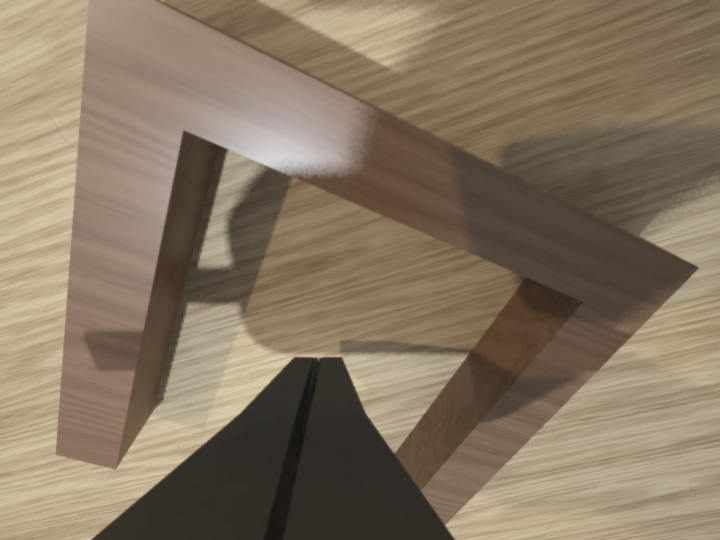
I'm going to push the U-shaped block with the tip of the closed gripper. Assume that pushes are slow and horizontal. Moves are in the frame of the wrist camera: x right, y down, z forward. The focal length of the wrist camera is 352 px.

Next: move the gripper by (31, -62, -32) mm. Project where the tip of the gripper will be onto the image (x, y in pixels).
(484, 38)

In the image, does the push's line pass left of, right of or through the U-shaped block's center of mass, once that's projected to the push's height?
Through it

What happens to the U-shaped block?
It slides along with almost no turn.
